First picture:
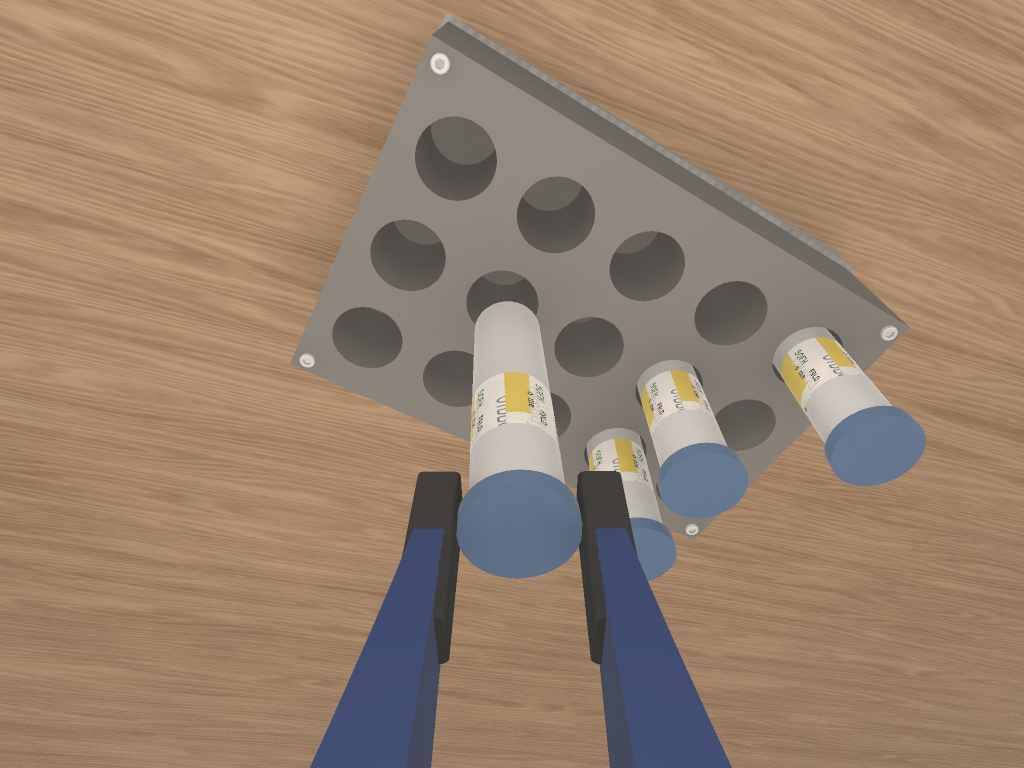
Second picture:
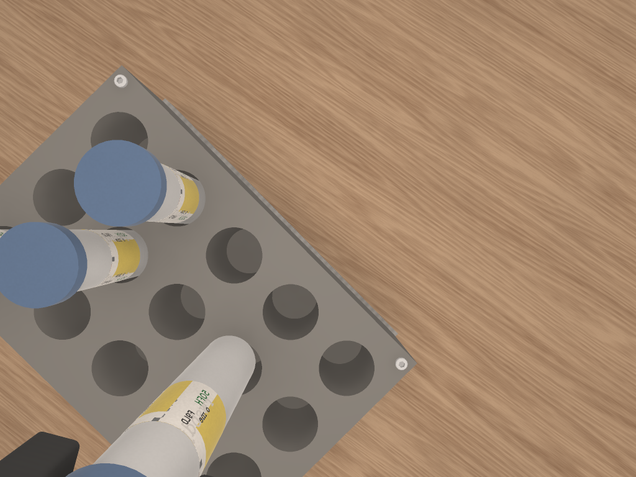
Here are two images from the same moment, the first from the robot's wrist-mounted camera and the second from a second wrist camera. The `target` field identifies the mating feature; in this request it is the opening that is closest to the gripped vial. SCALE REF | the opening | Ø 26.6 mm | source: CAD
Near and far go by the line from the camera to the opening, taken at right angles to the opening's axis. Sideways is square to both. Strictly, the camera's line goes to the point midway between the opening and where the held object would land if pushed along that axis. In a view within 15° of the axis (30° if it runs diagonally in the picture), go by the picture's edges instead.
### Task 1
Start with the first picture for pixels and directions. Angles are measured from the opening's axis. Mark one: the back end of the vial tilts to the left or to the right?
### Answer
right

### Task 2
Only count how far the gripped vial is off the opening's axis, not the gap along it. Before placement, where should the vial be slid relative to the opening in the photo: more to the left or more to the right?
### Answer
It should be slid more to the left.

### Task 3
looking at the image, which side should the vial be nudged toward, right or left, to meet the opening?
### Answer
left

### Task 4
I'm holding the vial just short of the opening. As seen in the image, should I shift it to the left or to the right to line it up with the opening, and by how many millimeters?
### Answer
To the left, 2.1 mm

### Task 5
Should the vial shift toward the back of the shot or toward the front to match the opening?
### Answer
Toward the front

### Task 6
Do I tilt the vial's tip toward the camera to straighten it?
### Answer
Yes.

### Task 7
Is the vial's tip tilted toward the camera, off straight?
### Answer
No.
